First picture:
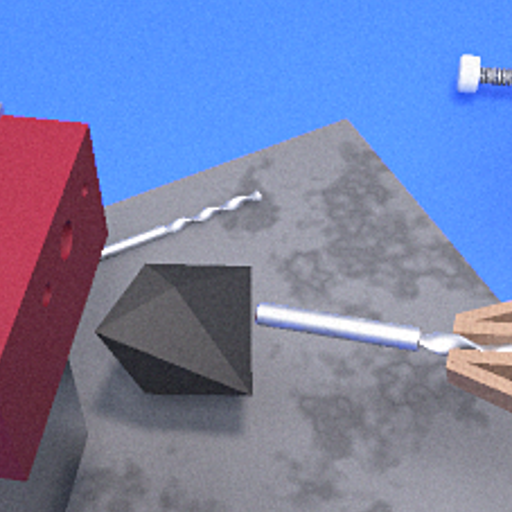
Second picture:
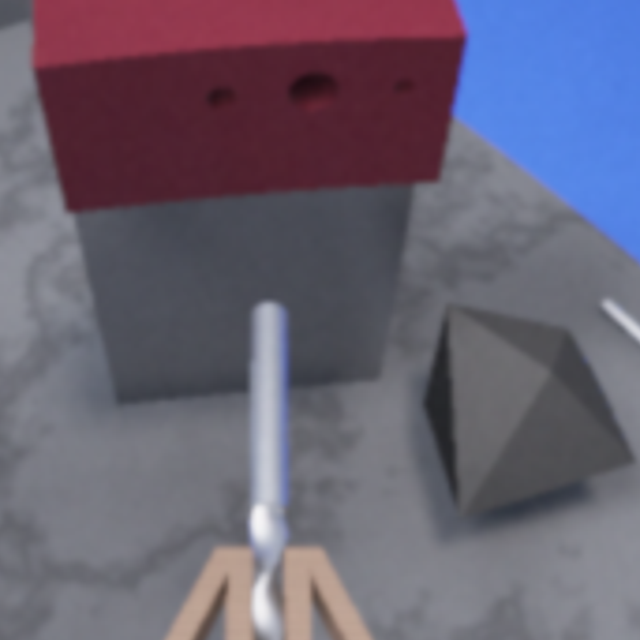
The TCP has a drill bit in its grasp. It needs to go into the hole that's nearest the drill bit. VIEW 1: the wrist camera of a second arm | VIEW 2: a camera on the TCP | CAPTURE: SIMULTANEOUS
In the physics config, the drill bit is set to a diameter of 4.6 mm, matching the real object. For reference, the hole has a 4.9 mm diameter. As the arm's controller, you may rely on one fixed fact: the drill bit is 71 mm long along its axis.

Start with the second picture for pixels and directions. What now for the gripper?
Swing the drill bit's tail end 6 degrees to the right and 5 degrees away from the viewer, pivoting on its leading end. Shift the drill bit 2.7 mm to the left and 1.3 mm toward the viewer. Then push it straight in.
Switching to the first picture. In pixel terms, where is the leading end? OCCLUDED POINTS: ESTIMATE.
[257, 313]
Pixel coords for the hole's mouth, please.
[46, 295]
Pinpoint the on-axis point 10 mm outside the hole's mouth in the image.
[95, 301]
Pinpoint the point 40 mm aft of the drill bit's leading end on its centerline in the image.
[464, 347]
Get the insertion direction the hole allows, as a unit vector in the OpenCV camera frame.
[-0.98, -0.12, 0.13]
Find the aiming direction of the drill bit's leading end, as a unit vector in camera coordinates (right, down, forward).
[-0.95, -0.15, 0.26]
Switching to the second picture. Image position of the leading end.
[269, 311]
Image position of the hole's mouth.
[221, 98]
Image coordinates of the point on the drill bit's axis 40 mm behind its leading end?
[269, 572]
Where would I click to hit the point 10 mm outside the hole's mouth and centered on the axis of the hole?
[227, 141]
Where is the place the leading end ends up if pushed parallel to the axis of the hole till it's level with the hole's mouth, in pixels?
[239, 101]
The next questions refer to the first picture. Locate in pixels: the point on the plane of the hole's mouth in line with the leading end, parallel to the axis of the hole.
[51, 287]
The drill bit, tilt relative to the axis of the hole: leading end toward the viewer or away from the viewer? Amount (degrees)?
away, 7 degrees
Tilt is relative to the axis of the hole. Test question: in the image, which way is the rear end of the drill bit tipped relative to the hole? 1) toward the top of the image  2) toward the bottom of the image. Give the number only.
2
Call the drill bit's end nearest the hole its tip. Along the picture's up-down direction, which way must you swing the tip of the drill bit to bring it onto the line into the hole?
Downward
